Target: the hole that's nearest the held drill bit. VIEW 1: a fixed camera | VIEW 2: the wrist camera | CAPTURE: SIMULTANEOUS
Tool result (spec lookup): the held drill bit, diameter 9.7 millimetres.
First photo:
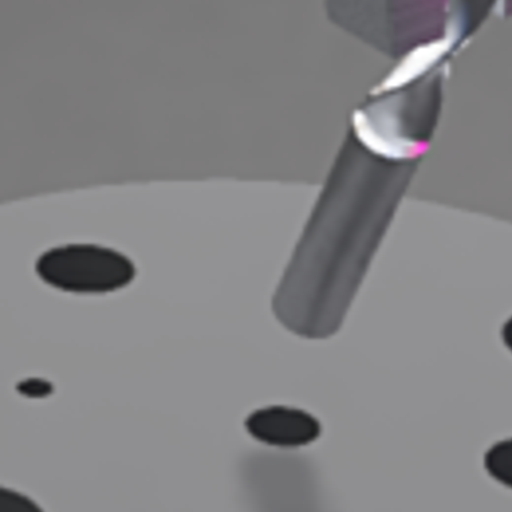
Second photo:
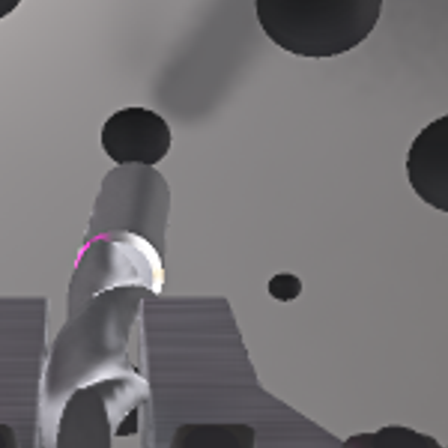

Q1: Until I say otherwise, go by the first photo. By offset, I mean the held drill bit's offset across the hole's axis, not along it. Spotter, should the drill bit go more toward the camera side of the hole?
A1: No
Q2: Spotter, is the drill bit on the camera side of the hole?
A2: Yes
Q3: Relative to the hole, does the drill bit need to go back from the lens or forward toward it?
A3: Back from the lens, 2 mm.
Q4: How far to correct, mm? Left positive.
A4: 1 mm
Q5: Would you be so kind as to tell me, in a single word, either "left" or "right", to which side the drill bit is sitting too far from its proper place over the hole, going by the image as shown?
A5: right
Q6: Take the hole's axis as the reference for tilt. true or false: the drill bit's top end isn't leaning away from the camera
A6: true
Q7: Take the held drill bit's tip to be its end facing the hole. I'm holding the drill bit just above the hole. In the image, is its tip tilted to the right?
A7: No
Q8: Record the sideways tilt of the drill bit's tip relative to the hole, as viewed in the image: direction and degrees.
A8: Left, 14°
